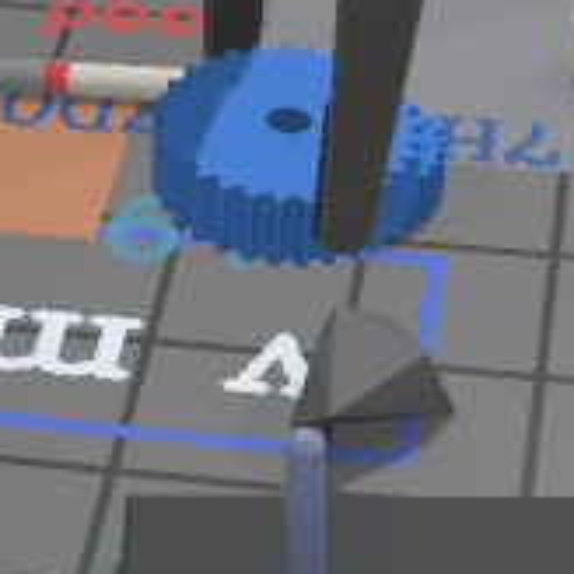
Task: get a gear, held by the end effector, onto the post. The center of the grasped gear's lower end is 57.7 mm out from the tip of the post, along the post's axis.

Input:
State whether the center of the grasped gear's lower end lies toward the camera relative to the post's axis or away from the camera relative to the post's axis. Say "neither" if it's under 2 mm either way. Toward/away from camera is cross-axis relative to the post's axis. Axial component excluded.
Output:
Toward
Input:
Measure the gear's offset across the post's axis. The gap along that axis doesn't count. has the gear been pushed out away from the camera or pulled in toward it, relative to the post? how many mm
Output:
pulled in toward the camera, 10.3 mm
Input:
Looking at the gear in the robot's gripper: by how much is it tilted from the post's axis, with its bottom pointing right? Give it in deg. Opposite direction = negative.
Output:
-4.9
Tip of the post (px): [304, 434]
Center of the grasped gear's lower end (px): [282, 184]
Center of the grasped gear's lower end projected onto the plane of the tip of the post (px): [286, 477]
